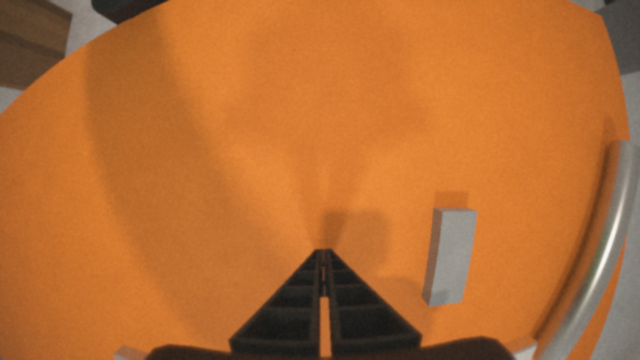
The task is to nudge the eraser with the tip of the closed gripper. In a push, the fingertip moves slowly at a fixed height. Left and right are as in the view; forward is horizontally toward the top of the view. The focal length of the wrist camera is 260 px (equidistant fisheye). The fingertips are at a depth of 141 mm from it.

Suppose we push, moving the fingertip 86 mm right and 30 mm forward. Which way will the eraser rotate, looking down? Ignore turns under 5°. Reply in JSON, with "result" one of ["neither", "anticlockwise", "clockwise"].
{"result": "clockwise"}

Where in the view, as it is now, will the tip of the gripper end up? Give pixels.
(467, 205)

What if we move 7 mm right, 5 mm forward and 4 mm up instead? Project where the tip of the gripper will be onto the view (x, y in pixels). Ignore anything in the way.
(336, 256)

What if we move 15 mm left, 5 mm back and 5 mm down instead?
(297, 266)

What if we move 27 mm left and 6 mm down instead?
(276, 257)

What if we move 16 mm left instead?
(294, 261)

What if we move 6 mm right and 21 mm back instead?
(333, 293)
